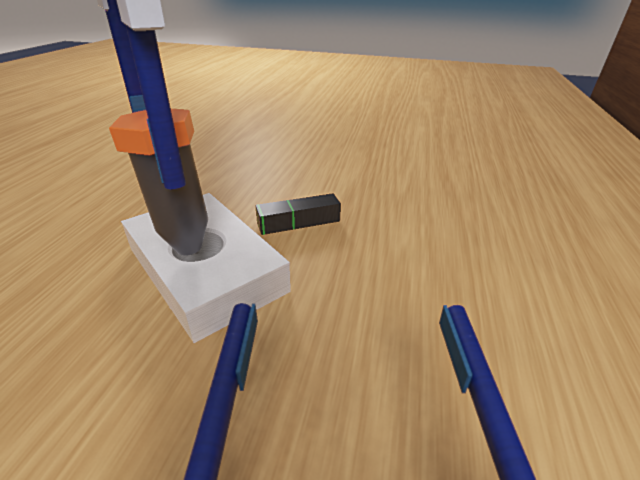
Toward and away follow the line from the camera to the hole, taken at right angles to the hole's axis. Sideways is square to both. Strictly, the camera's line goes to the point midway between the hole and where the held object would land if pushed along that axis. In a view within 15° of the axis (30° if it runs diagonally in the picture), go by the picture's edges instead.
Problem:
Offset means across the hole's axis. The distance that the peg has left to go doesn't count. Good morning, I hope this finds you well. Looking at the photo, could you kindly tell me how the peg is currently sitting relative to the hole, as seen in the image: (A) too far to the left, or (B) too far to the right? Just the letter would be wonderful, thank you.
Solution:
A
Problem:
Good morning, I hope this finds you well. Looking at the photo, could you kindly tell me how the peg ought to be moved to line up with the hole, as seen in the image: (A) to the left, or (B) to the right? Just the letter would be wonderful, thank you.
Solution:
B
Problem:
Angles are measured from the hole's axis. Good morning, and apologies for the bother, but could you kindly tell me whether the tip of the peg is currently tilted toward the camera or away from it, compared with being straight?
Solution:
Toward
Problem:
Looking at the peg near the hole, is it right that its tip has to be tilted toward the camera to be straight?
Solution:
No
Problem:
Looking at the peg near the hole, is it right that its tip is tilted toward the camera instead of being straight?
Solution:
Yes
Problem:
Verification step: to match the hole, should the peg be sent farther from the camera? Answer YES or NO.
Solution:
YES
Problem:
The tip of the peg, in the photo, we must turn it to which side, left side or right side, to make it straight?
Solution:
left
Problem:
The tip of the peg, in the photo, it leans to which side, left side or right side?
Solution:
right
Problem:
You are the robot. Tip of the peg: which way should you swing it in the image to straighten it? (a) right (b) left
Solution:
b
